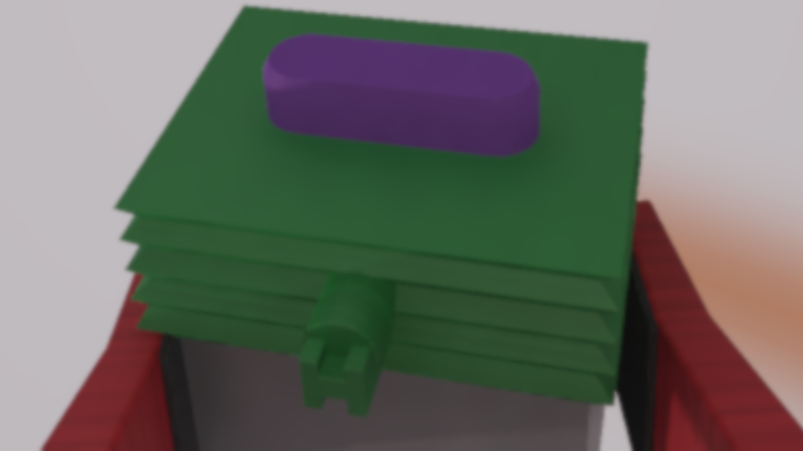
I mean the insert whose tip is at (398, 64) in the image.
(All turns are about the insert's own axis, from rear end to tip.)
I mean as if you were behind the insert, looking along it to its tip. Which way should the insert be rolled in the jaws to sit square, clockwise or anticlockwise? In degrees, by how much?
clockwise, 15 degrees
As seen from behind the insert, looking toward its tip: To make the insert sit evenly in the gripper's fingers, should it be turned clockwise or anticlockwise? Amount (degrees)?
clockwise, 15 degrees
